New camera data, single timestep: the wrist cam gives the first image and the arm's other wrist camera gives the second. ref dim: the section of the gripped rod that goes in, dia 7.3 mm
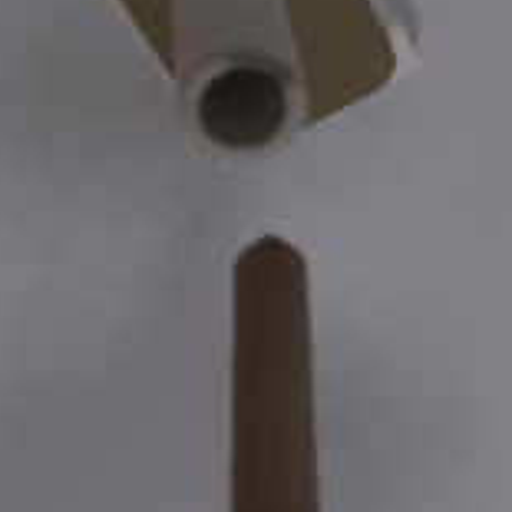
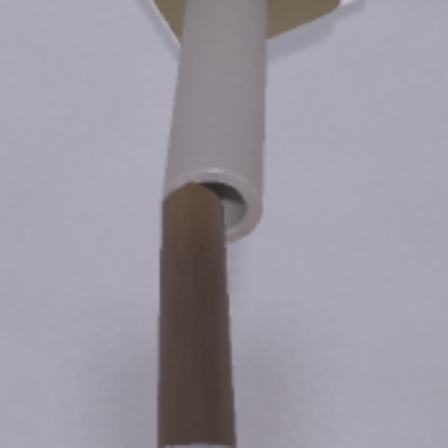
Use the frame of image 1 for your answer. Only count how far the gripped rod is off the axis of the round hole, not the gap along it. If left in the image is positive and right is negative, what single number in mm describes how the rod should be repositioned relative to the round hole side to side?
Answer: +0.7 mm
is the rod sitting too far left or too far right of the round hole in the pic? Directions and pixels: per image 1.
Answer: too far right
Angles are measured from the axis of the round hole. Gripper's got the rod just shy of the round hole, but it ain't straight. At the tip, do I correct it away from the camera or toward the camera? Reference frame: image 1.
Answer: Away
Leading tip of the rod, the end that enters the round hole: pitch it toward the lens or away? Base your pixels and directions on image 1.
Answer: Away
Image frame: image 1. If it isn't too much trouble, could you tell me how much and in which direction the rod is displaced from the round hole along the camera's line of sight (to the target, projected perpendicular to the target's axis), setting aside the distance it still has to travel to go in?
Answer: 10.9 mm away from the camera
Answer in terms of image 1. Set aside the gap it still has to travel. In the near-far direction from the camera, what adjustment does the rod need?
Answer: Move it nearer the camera.
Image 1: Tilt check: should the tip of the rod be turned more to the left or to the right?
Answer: left
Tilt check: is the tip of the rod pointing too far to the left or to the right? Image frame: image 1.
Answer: right
